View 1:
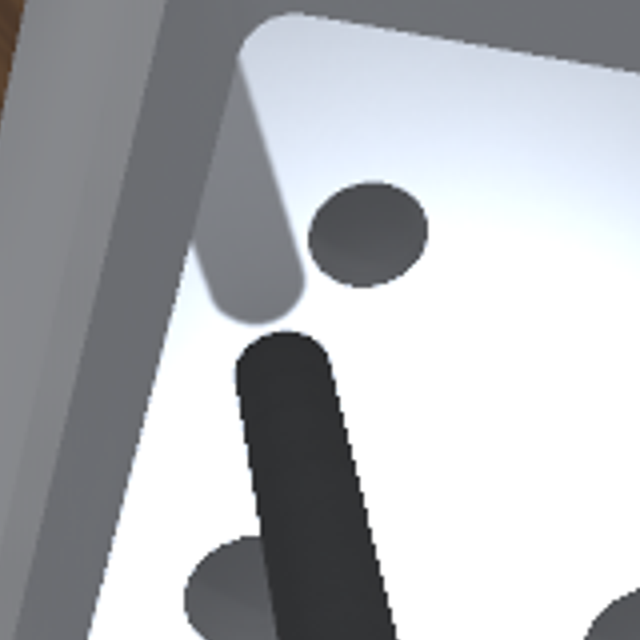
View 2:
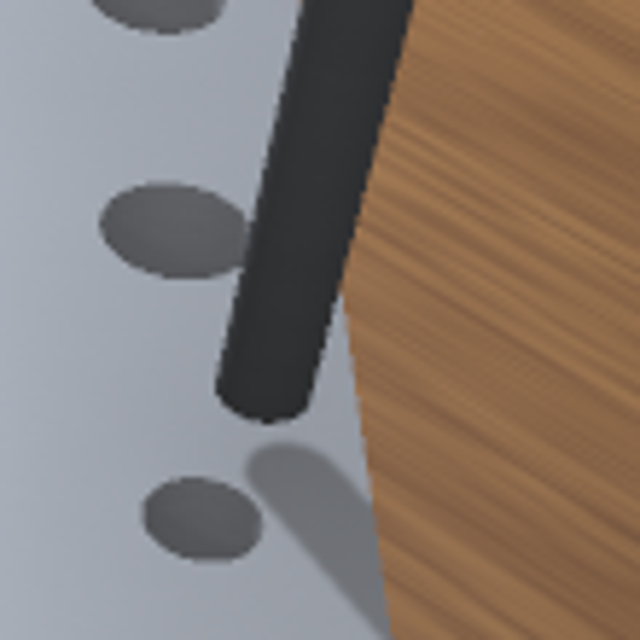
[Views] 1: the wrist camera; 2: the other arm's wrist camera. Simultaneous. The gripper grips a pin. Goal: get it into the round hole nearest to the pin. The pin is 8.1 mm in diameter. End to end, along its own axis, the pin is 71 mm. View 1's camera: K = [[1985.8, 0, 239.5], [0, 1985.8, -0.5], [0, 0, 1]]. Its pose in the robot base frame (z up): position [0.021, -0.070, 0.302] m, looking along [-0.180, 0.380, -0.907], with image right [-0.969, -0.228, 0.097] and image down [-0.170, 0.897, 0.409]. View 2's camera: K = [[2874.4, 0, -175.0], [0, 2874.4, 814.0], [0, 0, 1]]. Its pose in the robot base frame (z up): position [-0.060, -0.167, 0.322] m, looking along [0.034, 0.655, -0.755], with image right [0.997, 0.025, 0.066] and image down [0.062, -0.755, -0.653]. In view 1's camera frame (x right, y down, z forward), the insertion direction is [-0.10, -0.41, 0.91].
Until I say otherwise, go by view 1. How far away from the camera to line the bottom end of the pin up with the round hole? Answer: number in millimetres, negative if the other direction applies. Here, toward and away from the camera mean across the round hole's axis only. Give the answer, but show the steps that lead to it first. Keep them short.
View 1: tip at [282, 369], round hole at [368, 235]
View 2: tip at [262, 394], round hole at [202, 519]
Let g be the gap along the axis, d the offset away from view 1's camera, and s the offset to the right in view 1
s ≈ -9.6 mm
In view 1 it looks 8.6 mm out along the axis: 0.53 g + 0.84 d + 0.05 s = 8.6
In view 2 it looks 11.3 mm out along the axis: 0.74 g + 0.53 d - 0.41 s = 11.3
Solving: g = 4.0 mm, d = 8.3 mm
Answer: -8.3
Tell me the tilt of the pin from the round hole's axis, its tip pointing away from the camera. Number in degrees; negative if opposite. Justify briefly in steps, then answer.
If it were straight, the pin would be seen about 35° from end-on
It's seen about 35° from end-on
Its tail end leans 35 - 35 = 0°
Answer: 0
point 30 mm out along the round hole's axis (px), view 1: [435, 459]
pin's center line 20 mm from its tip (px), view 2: [308, 202]
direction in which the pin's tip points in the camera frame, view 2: [-0.07, 0.64, 0.76]
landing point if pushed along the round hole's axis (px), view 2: [253, 430]
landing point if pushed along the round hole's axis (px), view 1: [276, 342]
